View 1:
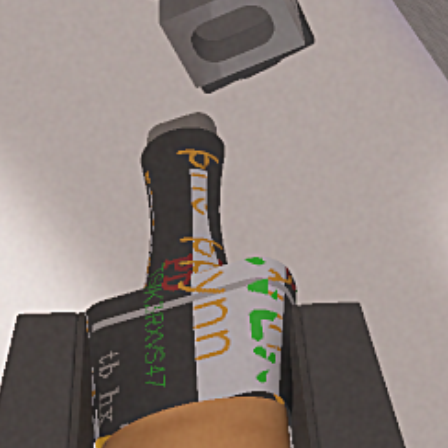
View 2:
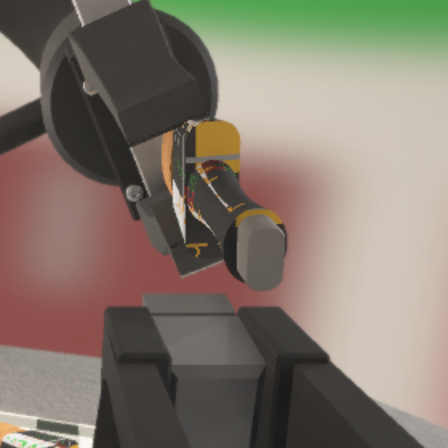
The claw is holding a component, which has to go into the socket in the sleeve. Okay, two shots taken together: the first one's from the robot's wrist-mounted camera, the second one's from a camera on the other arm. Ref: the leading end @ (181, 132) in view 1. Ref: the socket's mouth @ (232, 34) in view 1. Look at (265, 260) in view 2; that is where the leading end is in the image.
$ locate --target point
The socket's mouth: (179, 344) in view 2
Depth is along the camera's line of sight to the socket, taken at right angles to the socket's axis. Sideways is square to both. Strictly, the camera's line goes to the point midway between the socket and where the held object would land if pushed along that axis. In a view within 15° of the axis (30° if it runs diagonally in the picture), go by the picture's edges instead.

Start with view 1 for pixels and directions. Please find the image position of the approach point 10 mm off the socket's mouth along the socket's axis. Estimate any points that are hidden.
(236, 72)

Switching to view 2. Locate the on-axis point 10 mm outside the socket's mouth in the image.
(169, 317)

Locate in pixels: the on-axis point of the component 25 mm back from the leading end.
(227, 211)

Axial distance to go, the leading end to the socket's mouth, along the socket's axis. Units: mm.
1 mm

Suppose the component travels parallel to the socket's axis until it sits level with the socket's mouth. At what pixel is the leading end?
(267, 262)

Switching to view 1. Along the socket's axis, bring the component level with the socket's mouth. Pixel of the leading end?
(181, 128)

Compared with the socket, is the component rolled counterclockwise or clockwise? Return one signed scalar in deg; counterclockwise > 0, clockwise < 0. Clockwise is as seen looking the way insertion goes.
-5

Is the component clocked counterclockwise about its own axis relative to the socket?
No

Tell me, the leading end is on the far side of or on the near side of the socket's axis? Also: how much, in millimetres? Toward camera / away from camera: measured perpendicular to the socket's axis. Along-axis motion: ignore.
17 mm to the far side

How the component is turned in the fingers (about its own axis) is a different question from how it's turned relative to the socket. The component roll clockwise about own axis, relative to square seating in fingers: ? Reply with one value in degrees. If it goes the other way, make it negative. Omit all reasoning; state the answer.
-19
